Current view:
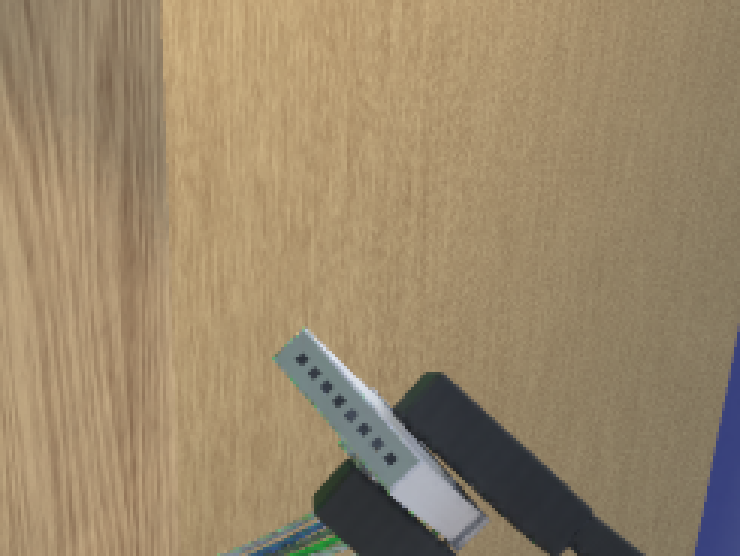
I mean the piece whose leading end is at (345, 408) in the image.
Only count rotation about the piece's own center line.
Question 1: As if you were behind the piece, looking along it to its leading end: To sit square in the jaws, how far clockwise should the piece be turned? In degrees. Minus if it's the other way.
6.0

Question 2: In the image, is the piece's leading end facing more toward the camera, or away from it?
toward
